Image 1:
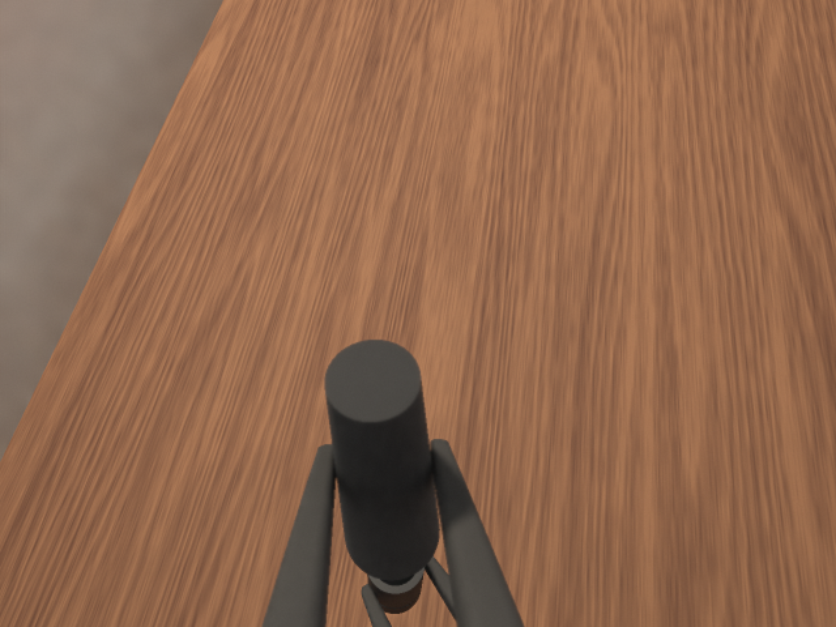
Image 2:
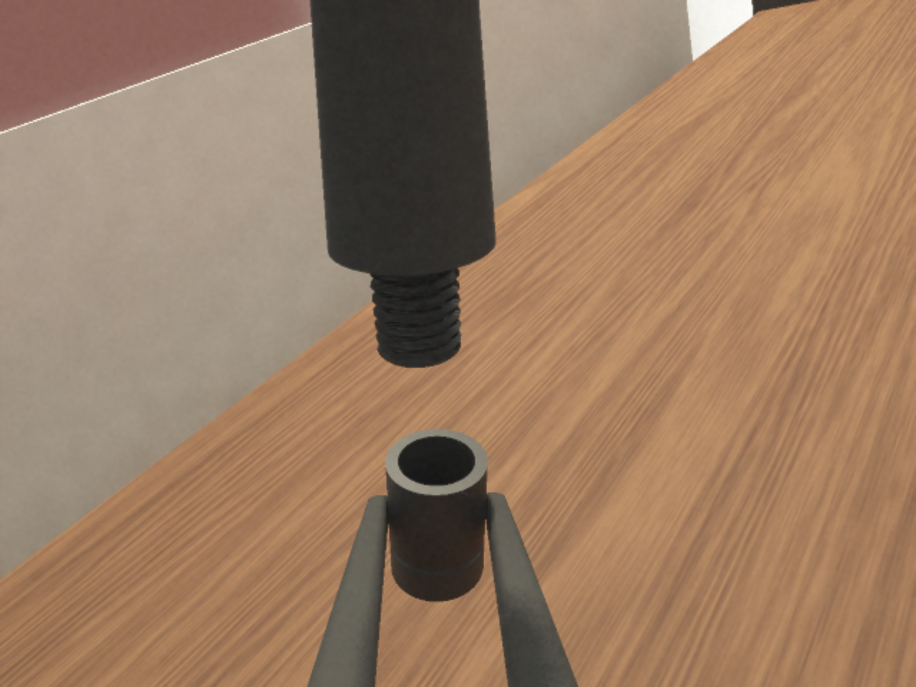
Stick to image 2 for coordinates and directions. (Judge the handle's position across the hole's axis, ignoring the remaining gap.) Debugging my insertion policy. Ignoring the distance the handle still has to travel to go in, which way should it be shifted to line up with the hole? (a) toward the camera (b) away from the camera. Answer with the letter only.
b
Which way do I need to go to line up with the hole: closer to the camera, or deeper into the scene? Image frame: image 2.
Deeper into the scene.
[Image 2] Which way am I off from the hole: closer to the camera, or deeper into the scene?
Closer to the camera.
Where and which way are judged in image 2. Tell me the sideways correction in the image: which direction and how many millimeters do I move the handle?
Right, 3 mm
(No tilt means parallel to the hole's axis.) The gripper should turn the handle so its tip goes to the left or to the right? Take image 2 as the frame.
So the tip goes to the left.
